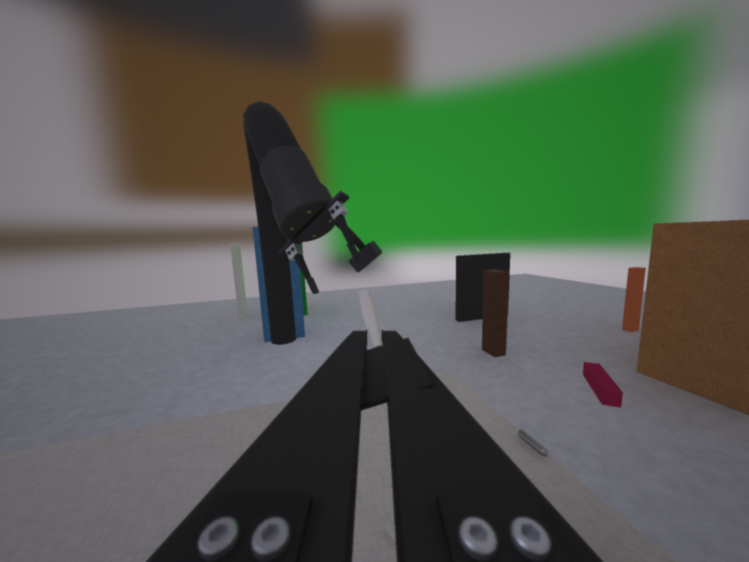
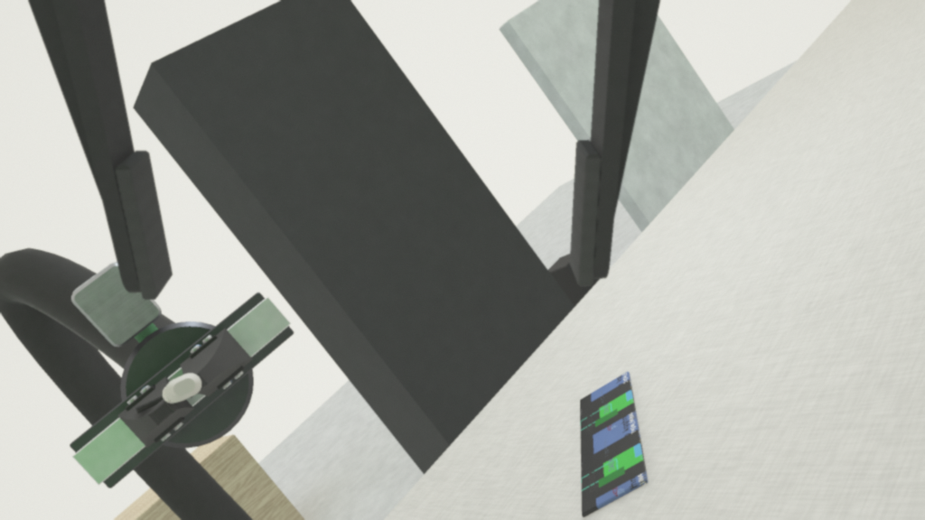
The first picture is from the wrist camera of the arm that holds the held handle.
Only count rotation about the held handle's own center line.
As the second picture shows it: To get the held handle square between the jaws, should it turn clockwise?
no
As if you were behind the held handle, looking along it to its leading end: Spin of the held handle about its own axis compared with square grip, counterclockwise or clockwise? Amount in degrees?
16 degrees counterclockwise
